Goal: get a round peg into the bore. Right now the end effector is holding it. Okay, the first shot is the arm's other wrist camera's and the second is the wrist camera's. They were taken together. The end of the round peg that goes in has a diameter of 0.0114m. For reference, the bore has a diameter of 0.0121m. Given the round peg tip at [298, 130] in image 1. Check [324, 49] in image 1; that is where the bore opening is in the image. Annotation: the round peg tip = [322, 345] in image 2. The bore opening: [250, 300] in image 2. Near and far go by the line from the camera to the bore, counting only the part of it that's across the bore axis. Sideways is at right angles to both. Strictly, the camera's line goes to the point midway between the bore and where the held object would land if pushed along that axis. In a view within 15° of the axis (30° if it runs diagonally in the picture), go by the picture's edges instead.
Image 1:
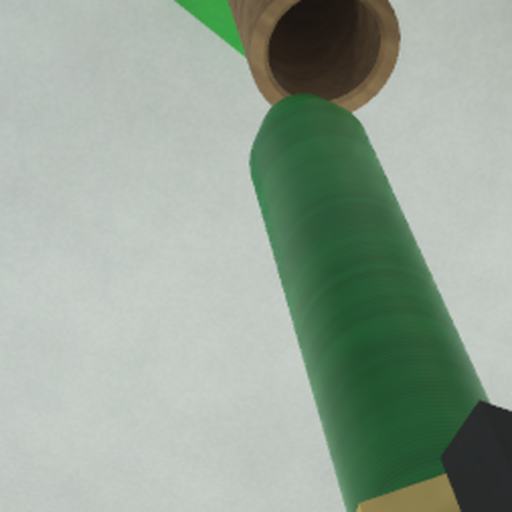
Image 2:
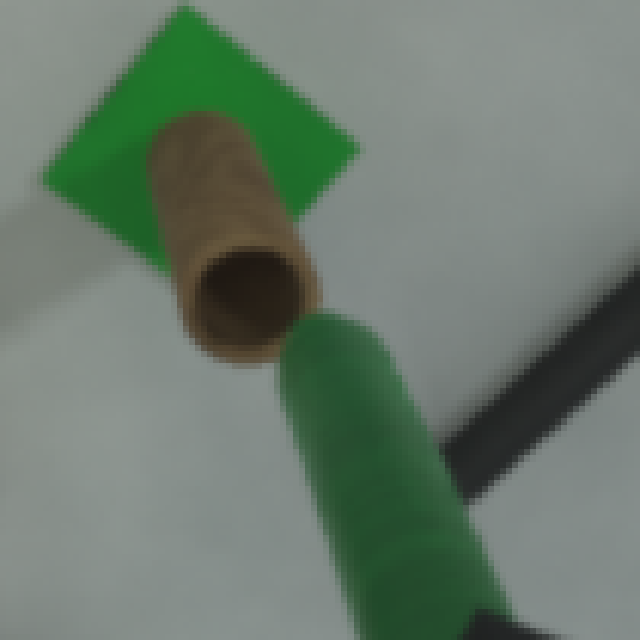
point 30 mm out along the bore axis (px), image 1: [377, 166]
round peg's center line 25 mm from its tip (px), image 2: [370, 461]
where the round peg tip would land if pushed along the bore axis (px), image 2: [296, 284]
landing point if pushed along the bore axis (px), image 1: [275, 68]
